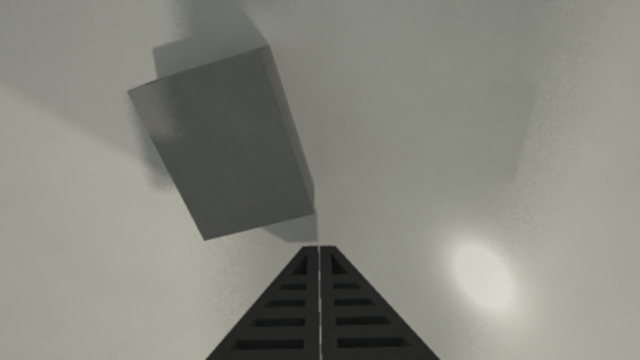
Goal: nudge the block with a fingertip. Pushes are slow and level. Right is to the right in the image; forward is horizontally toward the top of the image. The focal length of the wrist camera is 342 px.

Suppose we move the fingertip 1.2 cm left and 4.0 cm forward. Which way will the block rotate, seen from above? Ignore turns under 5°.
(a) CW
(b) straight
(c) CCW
c

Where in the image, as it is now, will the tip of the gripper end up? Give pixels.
(270, 129)

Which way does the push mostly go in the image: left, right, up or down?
up

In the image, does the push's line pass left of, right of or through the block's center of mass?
Right of it
